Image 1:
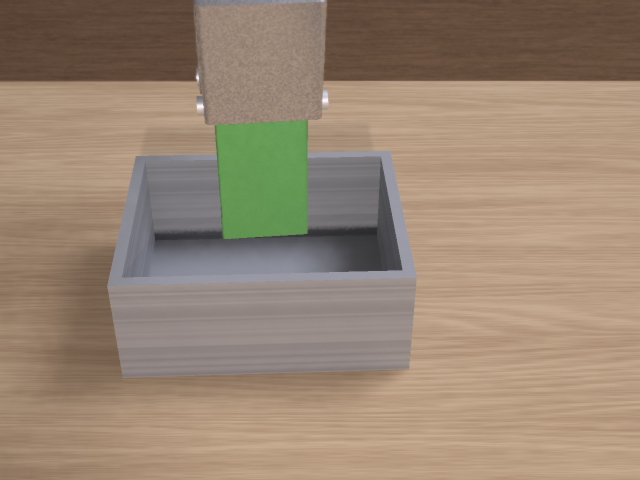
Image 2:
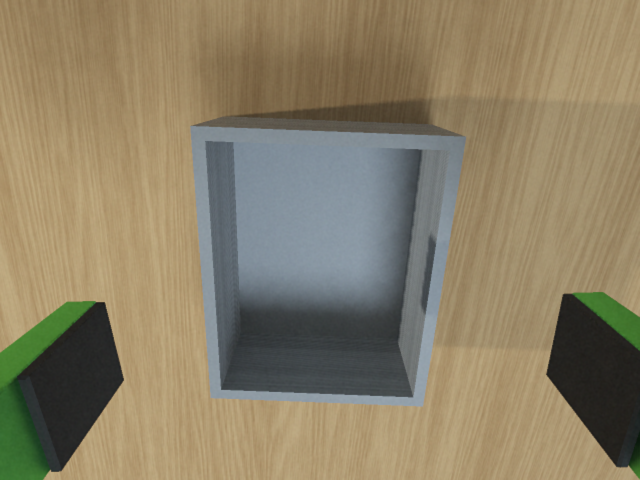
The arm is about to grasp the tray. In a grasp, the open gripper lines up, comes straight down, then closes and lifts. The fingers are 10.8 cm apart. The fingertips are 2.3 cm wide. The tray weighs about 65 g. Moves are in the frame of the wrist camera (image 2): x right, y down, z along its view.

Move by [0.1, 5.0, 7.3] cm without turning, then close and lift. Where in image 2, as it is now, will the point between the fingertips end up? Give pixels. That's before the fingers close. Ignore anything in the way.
[330, 414]

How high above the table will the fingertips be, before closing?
2.3 cm

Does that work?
No
